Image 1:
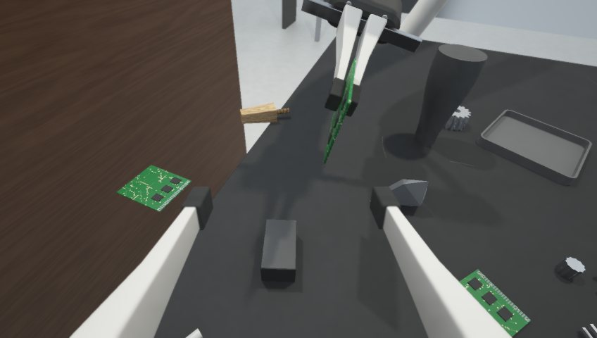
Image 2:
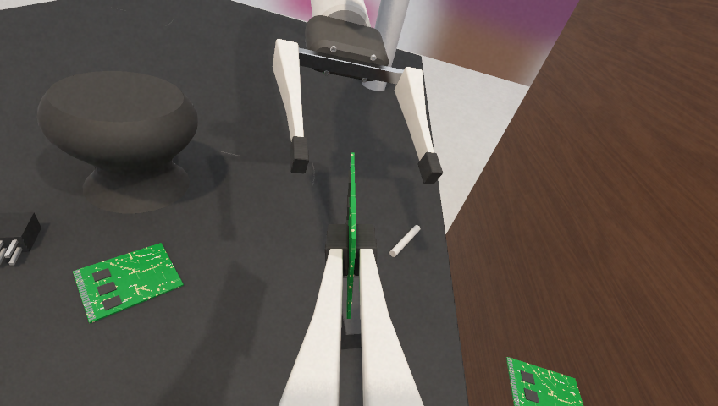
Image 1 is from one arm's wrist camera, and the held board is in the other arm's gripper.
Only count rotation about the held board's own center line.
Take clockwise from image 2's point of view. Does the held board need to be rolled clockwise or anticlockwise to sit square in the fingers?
anticlockwise

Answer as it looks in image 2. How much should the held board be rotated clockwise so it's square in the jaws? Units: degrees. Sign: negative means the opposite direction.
-2

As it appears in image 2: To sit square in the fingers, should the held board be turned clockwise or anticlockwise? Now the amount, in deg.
anticlockwise, 2°

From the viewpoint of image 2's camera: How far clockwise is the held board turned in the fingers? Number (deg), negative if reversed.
2
